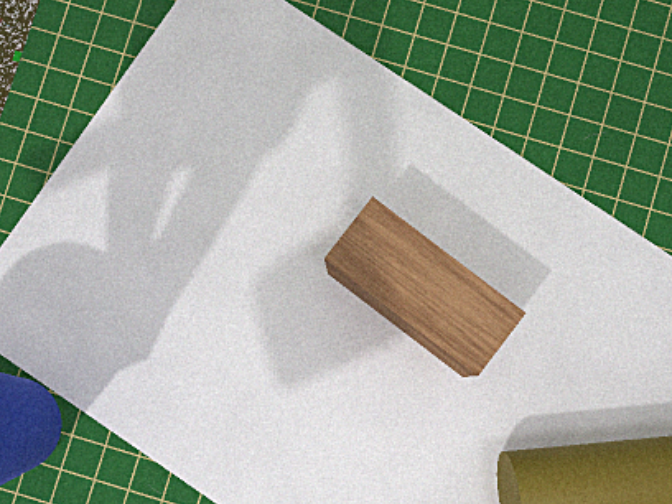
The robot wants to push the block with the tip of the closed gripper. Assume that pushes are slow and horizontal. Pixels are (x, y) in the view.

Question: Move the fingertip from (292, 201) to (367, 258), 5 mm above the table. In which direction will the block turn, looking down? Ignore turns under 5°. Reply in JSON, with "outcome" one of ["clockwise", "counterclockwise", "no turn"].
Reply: {"outcome": "no turn"}

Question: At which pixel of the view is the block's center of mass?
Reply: (420, 292)

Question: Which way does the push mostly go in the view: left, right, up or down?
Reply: right
